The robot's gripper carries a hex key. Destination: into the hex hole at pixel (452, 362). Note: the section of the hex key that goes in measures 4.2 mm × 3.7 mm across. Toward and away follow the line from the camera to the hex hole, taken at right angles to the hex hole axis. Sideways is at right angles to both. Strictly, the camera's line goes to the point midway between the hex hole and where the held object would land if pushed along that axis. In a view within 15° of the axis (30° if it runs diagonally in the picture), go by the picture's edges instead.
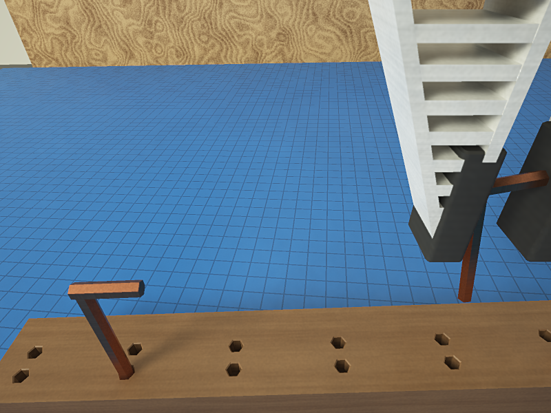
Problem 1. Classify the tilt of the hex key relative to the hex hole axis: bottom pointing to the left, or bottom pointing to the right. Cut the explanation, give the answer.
right
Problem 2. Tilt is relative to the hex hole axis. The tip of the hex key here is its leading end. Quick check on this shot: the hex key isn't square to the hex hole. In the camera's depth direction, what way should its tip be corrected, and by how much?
Toward the camera, 6.0°
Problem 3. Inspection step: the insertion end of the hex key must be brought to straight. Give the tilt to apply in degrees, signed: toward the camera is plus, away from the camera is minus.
6.0°
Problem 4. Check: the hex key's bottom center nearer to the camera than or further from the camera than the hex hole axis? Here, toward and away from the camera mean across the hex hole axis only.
further
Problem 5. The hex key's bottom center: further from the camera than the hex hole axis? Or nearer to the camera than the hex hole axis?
further
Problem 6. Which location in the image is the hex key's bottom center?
(464, 298)
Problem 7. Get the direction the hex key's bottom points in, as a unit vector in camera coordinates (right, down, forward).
[0.21, 0.79, 0.57]
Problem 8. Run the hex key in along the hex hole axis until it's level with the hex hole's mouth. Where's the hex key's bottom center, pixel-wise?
(456, 318)
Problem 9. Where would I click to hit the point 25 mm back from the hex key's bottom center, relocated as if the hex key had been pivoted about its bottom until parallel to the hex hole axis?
(488, 237)
